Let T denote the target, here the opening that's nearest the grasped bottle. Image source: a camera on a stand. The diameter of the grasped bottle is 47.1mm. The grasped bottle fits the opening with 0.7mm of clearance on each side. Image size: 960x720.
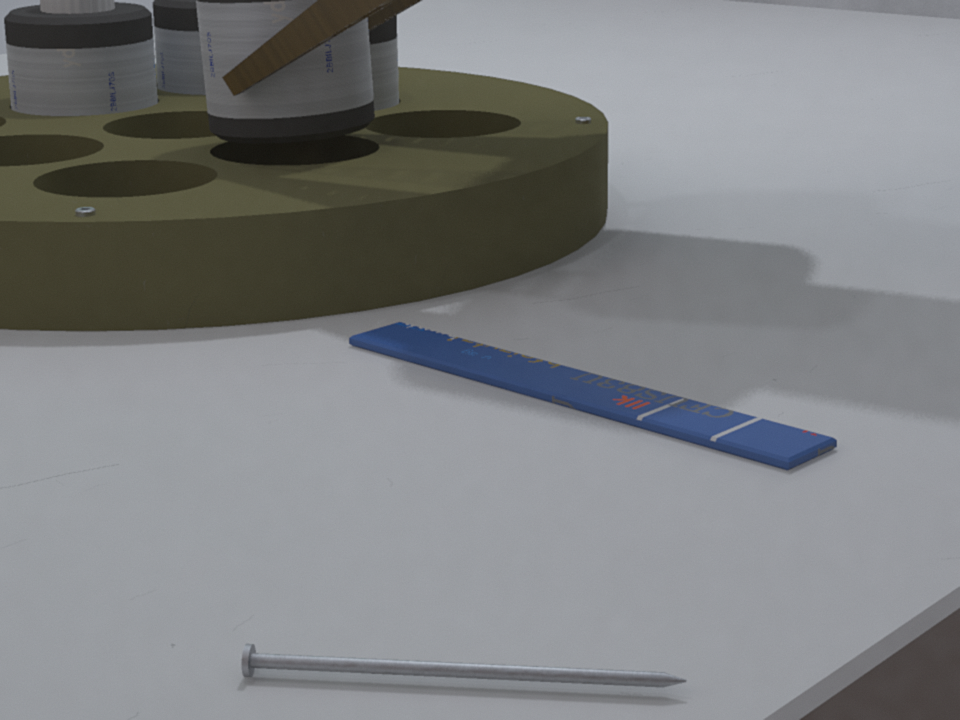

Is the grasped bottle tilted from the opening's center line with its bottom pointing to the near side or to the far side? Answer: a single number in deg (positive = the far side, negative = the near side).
-1.2
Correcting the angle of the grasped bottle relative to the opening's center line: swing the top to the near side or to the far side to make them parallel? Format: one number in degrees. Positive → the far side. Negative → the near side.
-1.2
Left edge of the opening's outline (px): (210,151)
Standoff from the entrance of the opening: 5.5 mm
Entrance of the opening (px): (295,148)
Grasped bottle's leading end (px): (293,129)
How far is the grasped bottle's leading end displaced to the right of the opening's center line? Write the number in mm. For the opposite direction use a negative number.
-0.4
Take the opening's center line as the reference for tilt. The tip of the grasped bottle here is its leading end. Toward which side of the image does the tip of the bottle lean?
Right
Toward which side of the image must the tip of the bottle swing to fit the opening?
Left
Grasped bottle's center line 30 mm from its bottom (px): (283,23)
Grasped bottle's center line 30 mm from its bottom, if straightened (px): (288,23)
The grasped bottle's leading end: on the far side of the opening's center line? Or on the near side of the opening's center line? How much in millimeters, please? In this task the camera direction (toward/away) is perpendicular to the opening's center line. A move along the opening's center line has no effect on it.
Far side, 0.3 mm
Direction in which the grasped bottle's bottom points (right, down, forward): [0.06, 0.96, 0.29]
